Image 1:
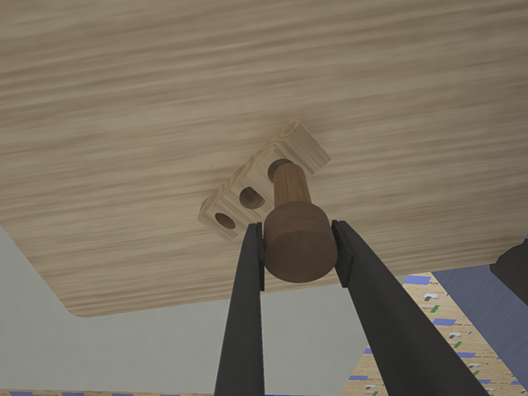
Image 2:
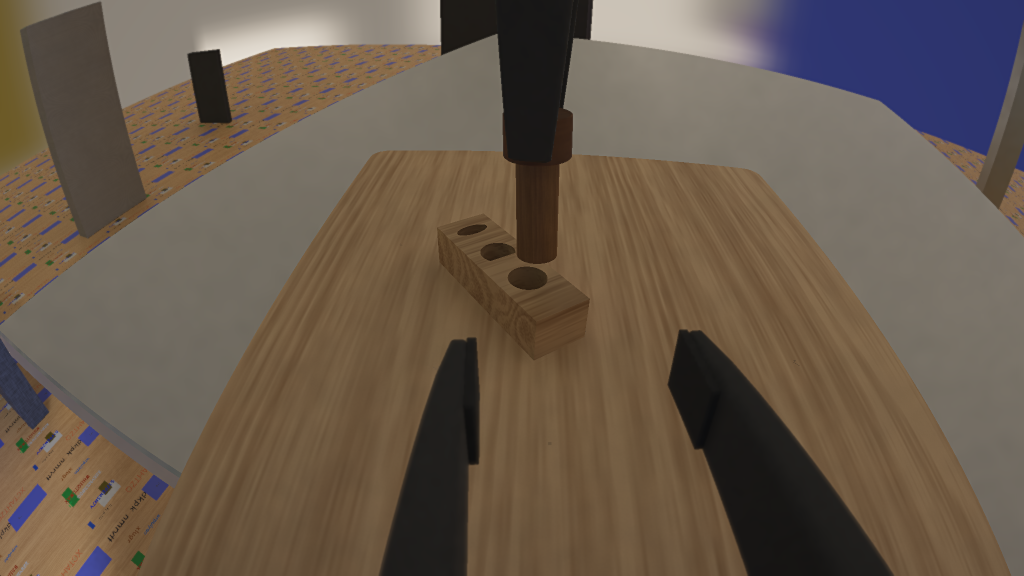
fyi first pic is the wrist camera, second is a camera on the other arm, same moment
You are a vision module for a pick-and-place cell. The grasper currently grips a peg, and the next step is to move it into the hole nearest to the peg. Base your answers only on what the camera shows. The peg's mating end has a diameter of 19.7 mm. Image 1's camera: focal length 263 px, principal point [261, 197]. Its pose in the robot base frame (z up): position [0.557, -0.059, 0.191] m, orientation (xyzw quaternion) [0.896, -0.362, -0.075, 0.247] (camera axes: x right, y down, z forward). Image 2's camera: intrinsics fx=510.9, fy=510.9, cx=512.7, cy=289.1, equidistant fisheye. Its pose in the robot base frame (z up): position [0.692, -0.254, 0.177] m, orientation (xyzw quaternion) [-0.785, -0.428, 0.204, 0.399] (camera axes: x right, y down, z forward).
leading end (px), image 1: [289, 177]
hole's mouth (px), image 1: [282, 172]
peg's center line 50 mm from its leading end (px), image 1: [296, 227]
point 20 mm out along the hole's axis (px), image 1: [285, 185]
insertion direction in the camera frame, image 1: [-0.04, -0.50, 0.87]
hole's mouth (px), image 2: [527, 277]
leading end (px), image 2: [536, 254]
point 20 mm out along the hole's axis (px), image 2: [529, 244]
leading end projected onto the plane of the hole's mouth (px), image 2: [535, 281]
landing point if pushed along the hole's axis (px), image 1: [285, 166]

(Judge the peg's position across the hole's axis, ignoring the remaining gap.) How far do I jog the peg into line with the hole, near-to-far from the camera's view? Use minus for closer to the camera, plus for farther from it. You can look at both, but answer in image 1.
+3 mm

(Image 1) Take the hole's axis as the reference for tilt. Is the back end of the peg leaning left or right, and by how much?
Left, 4°

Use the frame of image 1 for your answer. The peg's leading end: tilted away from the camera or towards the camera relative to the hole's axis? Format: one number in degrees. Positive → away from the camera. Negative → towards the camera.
-1

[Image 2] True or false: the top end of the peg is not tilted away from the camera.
False

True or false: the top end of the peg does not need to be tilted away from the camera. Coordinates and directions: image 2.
True
